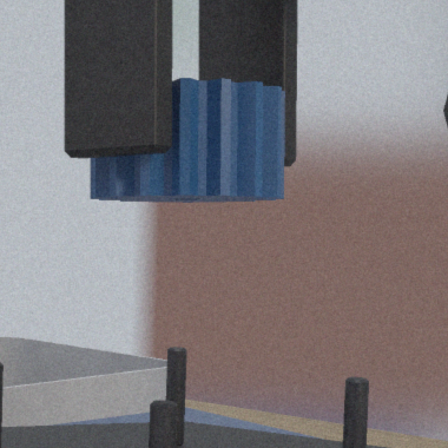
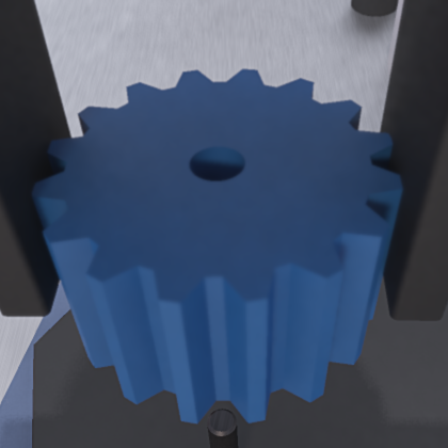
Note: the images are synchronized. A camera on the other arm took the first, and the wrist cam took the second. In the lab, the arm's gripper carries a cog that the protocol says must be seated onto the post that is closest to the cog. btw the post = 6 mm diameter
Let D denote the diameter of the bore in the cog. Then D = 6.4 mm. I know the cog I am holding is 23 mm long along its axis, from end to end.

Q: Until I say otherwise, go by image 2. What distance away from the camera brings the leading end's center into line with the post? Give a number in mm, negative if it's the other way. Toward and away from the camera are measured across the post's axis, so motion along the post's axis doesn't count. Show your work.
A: Image 2: leading end at (224, 293), post at (221, 420)
Image 1: leading end at (186, 199), post at (163, 402)
Let g be the gap along the axis, d the offset away from image 2's camera, and s the offset to the right in image 2
s ≈ 2.2 mm
In image 2 it looks 17.6 mm out along the axis: 0.45 g + 0.89 d - 0.02 s = 17.6
In image 1 it looks 43.7 mm out along the axis: 0.98 g + 0.09 d + 0.15 s = 43.7
Solving: g = 44.5 mm, d = -2.7 mm
=> +2.7
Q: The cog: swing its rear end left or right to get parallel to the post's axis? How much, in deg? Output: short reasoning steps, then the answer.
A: Leading end at (224, 293)
20 mm back along its center line: (218, 183)
If it were straight, that would be at (217, 187)
The difference has a component of 0.8 px right
At about 8.53 px/mm, that's 0.8 / 8.53 = 0.1 mm
Its rear end leans asin(0.1 / 20) = 0° that way
=> 0 degrees
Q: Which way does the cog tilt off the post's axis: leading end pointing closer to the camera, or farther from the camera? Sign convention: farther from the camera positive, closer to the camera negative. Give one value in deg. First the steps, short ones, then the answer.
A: If it were straight, the cog would be seen about 39° from end-on
It's seen about 41° from end-on
Its rear end leans 41 - 39 = 2° farther from the camera, so its leading end points closer to the camera
=> -2
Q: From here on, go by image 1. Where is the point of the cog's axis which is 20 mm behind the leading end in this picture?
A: (186, 106)
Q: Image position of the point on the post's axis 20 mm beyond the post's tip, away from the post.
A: (166, 310)
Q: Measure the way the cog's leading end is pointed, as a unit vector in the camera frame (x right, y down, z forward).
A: [0.00, 1.00, 0.04]
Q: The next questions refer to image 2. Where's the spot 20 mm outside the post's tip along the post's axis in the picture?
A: (216, 368)
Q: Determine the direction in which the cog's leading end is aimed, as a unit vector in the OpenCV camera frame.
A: [0.03, 0.65, 0.76]
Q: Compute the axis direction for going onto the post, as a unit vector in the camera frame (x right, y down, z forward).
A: [0.03, 0.62, 0.78]
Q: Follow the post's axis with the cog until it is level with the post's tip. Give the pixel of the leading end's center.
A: (233, 431)
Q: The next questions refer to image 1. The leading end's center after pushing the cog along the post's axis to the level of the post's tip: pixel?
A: (179, 402)
